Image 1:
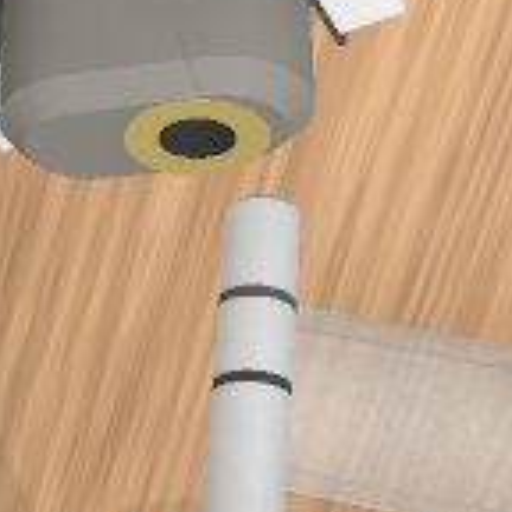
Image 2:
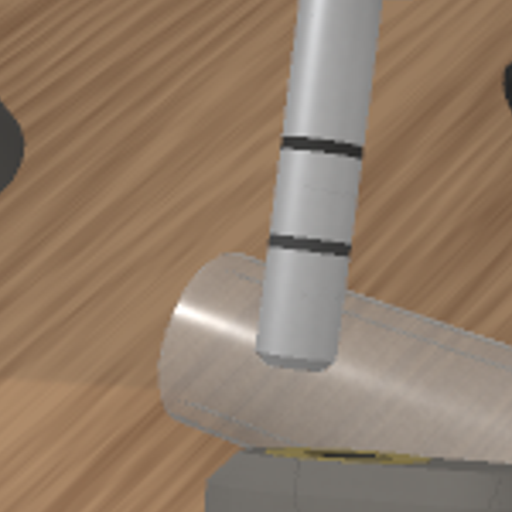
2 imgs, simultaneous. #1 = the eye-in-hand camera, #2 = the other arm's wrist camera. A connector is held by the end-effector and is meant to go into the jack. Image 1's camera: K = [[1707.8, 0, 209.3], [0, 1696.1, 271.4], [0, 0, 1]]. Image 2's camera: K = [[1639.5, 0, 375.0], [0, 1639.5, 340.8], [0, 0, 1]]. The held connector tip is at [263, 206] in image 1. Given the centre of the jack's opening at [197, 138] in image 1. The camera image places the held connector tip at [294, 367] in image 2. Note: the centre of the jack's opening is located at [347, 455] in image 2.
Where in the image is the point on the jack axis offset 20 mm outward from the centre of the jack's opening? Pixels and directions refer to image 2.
[362, 190]

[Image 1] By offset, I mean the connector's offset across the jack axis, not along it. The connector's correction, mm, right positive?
-6 mm

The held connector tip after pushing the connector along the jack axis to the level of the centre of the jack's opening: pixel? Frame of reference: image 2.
[289, 449]

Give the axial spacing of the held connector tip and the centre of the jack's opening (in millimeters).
6

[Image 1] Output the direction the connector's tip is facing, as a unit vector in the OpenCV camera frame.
[0.07, -0.89, 0.44]

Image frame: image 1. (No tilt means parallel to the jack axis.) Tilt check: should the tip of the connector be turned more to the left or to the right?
left

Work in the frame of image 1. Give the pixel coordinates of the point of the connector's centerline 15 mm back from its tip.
[253, 368]

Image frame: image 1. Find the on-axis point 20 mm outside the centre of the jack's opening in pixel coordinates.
[199, 350]

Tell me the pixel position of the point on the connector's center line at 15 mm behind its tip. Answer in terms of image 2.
[318, 174]

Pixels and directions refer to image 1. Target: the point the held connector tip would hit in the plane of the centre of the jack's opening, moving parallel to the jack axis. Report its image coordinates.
[261, 142]

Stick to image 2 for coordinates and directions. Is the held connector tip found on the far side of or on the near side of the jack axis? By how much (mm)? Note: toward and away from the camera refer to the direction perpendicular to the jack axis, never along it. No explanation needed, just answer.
3 mm to the far side
